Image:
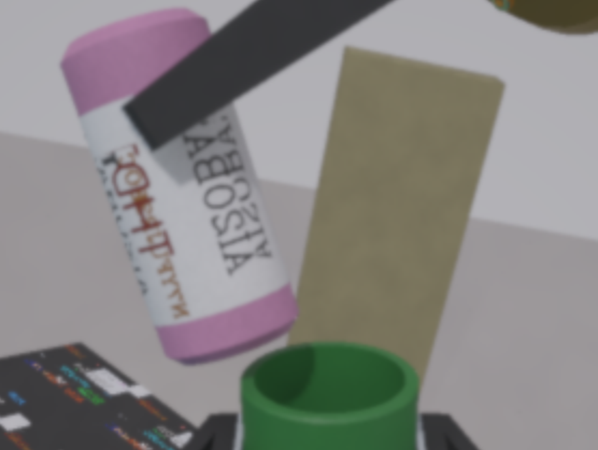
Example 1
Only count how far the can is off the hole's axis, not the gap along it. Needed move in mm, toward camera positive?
4.2 mm

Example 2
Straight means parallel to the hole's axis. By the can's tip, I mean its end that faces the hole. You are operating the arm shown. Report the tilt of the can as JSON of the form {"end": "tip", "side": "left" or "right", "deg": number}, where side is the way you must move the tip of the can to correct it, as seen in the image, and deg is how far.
{"end": "tip", "side": "left", "deg": 16}

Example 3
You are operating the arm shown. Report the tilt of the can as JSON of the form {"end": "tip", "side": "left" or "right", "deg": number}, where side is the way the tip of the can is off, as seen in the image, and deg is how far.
{"end": "tip", "side": "right", "deg": 16}

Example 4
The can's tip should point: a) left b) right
a

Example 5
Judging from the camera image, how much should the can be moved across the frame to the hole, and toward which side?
14.6 mm toward the right

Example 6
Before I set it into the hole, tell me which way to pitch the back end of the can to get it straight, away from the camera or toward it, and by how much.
Toward the camera by 13°

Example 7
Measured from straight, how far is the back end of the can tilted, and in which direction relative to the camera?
13°, away from the camera
